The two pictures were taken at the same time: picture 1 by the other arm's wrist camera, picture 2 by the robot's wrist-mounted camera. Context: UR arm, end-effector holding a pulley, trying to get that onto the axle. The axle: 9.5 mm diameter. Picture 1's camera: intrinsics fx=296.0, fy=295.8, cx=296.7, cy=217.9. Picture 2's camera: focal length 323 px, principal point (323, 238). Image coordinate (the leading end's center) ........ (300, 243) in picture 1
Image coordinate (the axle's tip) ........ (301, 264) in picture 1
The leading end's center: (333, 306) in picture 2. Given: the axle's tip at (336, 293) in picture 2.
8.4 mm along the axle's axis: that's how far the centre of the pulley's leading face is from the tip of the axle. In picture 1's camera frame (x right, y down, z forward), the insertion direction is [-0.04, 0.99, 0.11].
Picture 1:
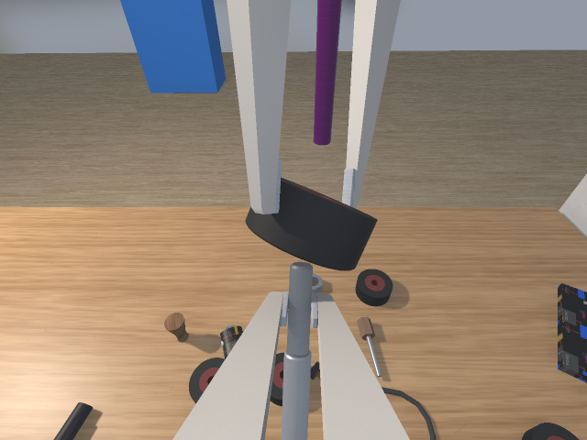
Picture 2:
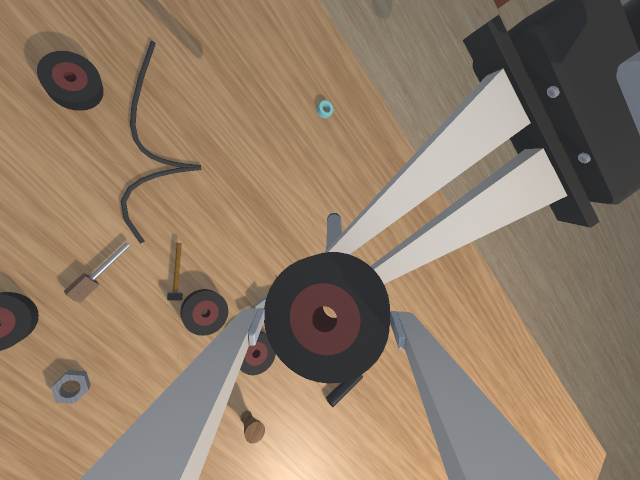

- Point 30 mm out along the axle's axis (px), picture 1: (304, 191)
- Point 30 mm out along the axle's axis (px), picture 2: (338, 331)
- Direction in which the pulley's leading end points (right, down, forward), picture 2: [0.20, -0.02, 0.98]
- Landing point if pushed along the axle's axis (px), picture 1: (299, 262)
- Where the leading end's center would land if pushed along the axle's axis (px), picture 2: (333, 297)
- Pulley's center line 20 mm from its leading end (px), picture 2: (325, 318)

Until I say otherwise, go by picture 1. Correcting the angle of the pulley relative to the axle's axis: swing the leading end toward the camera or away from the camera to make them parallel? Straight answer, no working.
Toward

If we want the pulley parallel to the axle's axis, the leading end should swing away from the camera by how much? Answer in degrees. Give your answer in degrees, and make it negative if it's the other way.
-2

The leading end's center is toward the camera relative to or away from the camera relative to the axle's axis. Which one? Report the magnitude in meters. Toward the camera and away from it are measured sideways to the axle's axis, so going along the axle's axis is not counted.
Away, 0.0023 m

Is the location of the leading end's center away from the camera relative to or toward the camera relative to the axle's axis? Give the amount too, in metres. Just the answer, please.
Away, 0.0023 m
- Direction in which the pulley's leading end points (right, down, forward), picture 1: [-0.39, 0.91, 0.14]
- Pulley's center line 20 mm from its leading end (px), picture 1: (319, 198)

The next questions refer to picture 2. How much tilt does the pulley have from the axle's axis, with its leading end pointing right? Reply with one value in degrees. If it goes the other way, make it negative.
10

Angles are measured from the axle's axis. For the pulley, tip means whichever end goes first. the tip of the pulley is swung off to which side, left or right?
right

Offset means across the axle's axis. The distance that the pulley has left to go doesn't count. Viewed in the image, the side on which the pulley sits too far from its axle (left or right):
Left

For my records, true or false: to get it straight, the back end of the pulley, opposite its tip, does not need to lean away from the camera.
False

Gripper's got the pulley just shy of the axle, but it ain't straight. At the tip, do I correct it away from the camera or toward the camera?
Toward

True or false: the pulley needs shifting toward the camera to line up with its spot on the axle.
True
